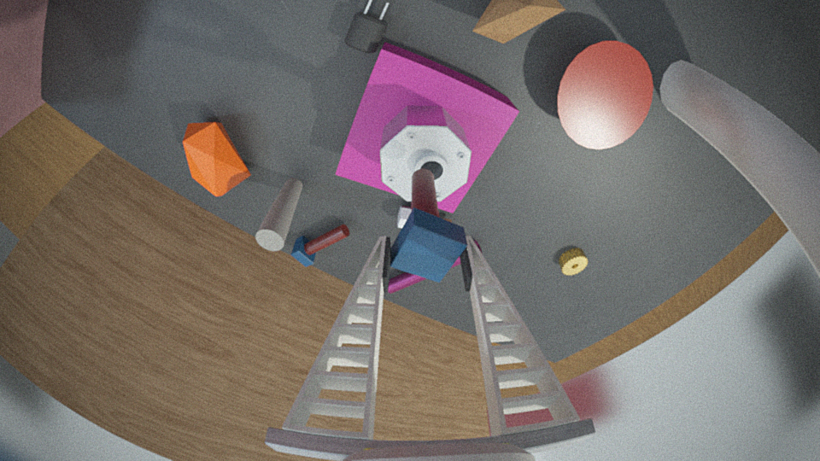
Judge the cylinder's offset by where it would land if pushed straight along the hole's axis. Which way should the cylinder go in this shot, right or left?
It should go right.

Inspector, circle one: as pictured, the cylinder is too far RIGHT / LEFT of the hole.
Left

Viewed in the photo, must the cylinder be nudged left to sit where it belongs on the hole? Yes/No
No

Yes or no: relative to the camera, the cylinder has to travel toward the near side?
No

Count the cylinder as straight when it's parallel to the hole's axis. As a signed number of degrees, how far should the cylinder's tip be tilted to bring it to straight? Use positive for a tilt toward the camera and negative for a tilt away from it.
+7°

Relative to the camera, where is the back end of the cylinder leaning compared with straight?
Toward the camera

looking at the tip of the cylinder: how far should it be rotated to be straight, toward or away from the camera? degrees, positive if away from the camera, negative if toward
-7°
